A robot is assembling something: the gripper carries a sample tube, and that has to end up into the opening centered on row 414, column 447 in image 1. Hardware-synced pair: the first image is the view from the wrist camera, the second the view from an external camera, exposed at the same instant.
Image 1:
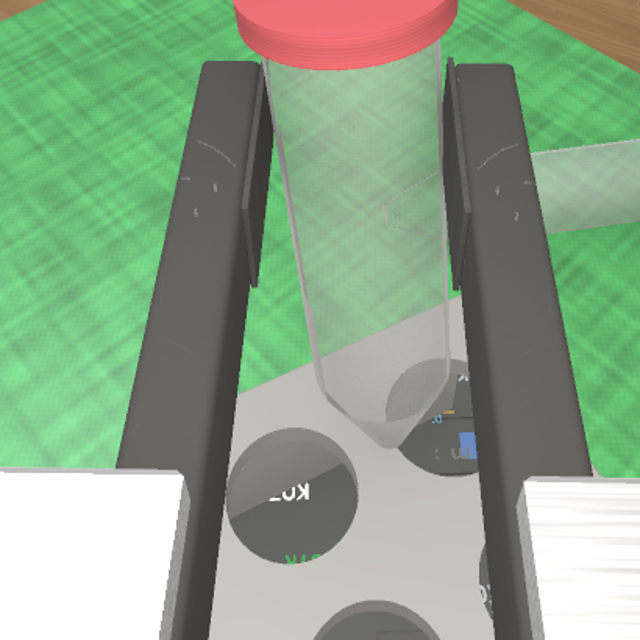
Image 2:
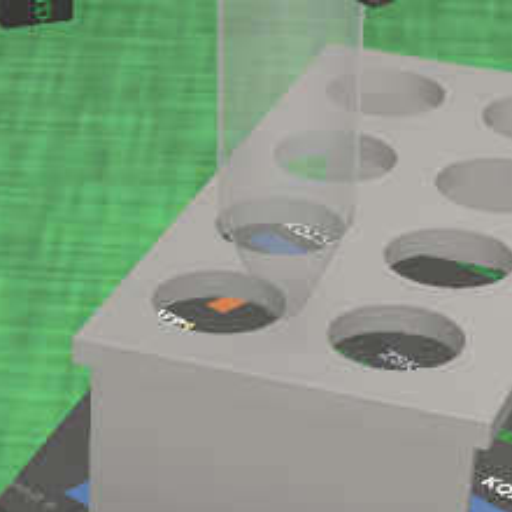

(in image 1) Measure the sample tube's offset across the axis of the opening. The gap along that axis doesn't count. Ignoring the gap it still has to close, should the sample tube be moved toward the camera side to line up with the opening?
No
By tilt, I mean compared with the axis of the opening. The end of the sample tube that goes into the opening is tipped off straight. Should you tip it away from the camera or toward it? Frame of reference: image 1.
away
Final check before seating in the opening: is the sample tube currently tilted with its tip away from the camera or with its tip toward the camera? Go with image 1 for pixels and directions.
It is tilted with its tip 7° toward the camera.
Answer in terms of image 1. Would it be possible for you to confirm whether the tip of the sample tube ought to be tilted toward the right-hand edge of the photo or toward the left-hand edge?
It ought to be tilted toward the left-hand edge.
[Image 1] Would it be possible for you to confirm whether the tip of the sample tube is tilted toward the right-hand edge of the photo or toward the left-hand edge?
It is tilted toward the right-hand edge.
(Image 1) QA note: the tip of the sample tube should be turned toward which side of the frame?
Left
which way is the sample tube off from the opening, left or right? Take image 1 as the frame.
left
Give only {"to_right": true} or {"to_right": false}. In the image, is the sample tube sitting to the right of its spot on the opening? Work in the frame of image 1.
{"to_right": false}
